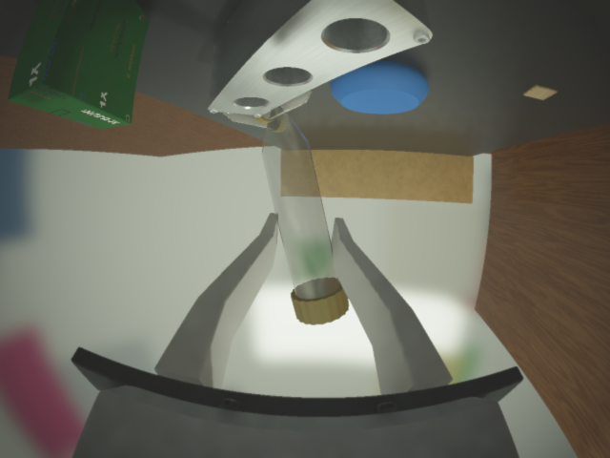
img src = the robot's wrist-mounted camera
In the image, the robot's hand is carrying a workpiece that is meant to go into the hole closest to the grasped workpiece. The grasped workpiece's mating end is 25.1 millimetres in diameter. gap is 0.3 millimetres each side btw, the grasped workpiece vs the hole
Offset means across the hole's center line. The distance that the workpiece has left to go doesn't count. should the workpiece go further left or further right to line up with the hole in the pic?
further right

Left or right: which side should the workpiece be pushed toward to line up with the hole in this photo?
right

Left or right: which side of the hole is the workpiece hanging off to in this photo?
left

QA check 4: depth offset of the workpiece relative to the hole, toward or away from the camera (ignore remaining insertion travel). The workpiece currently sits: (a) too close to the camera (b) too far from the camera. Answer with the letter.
a

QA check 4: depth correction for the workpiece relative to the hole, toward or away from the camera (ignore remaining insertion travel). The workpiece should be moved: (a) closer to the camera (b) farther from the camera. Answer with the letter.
b

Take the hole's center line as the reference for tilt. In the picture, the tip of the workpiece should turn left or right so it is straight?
right

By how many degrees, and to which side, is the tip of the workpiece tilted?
13° to the left

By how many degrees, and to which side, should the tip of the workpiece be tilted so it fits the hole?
13° to the right
